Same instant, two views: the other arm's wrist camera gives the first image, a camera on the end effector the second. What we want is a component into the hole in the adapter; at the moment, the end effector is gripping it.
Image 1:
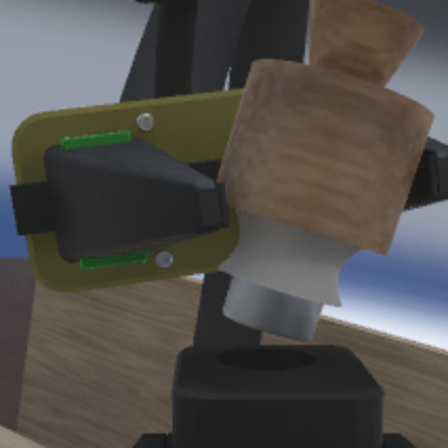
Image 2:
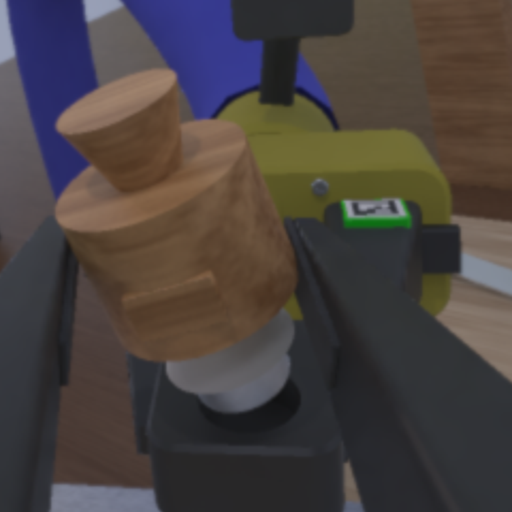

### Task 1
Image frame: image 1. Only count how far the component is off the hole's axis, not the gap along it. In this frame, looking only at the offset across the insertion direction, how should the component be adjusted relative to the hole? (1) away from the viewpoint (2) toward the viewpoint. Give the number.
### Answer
2
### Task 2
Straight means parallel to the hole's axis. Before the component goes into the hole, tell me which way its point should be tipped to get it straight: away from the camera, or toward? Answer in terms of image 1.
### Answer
Away
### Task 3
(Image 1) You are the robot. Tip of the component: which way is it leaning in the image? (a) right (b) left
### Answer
b
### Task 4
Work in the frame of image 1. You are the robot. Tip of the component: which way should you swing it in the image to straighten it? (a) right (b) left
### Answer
a
